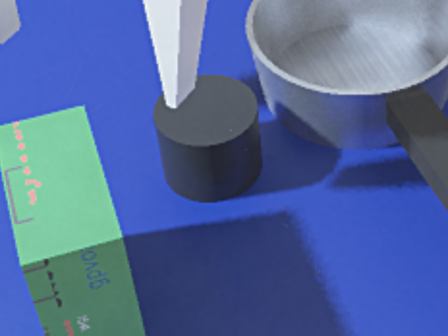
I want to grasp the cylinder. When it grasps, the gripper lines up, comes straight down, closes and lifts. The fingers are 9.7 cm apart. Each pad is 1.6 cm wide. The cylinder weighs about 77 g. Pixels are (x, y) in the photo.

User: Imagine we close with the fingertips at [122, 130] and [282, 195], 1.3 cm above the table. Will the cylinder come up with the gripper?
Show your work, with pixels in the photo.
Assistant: Way in: clear.
The fingers overlap it by 2.8 cm from their tips.
Width at the pads: 5.0 cm
Once gripped, the pads press on it head-on.
Weight: about 77 g
Center of mass: [209, 138], 1.1 cm horizontally from the middle of where it's gripped
The pads can hold that.
Answer: Yes
